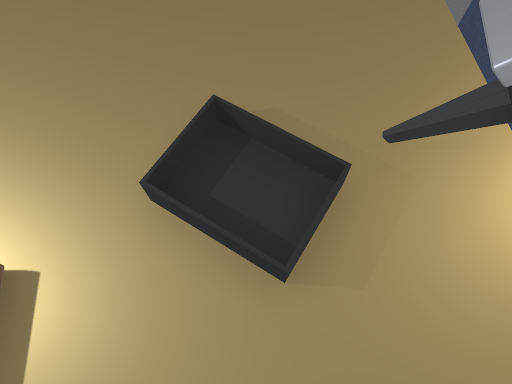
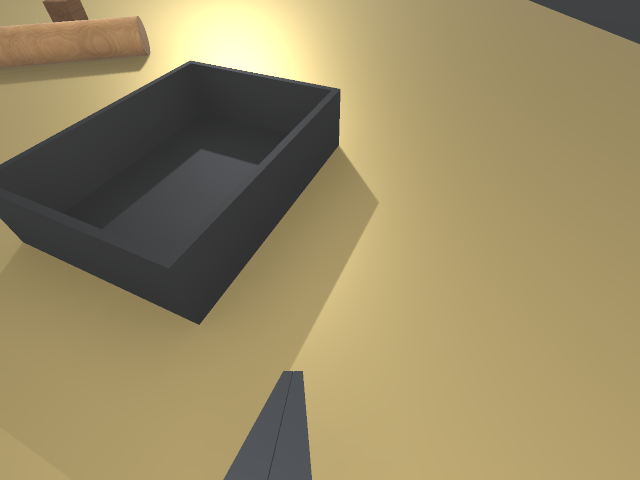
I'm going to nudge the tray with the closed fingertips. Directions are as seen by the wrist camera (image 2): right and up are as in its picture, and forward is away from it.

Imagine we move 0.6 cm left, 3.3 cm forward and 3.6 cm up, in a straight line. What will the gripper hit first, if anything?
Nothing
